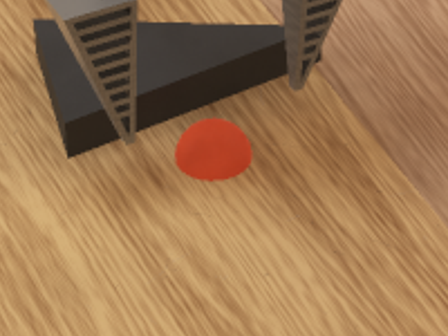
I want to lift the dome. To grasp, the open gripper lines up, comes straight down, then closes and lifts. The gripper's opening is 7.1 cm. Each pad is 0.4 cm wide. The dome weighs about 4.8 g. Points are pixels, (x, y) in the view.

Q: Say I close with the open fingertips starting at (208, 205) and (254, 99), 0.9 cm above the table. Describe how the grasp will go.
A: It slips out as the fingers close.
